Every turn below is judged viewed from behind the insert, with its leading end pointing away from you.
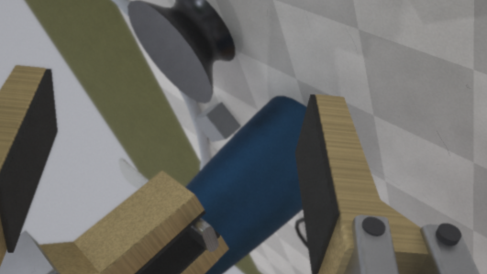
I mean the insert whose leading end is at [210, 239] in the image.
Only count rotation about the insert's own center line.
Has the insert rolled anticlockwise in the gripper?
Yes
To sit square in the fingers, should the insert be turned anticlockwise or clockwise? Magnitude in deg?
8° clockwise
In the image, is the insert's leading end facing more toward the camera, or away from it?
Toward
